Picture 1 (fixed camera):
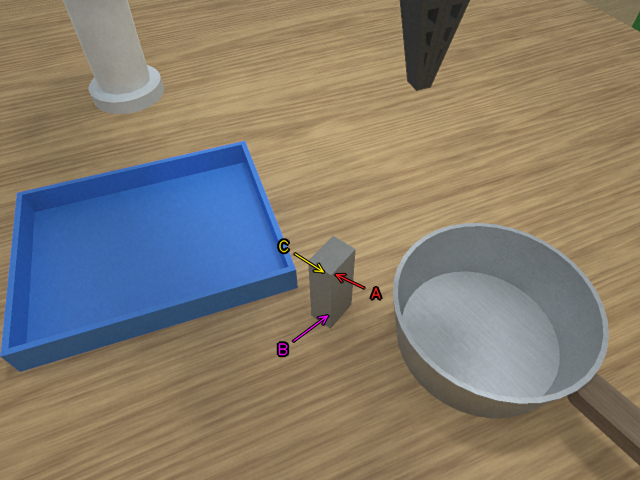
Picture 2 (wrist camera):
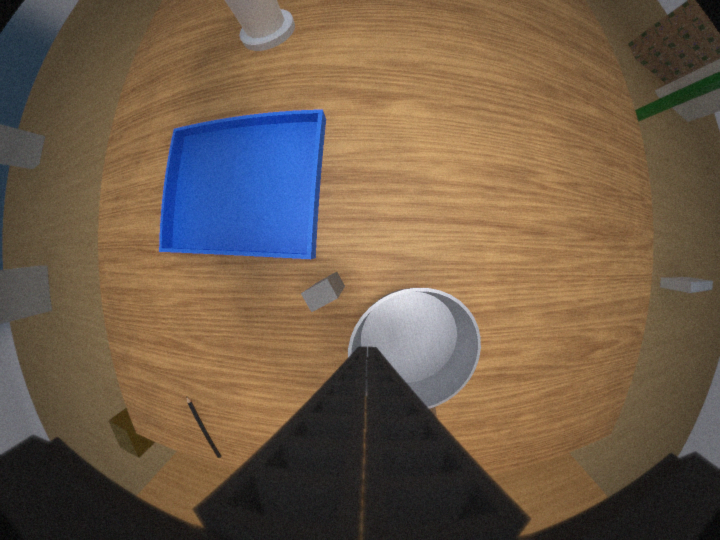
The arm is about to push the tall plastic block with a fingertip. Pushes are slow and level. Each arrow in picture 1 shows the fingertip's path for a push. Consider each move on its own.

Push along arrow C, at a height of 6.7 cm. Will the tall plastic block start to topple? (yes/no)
yes

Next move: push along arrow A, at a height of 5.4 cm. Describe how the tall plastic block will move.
It starts to tip over.
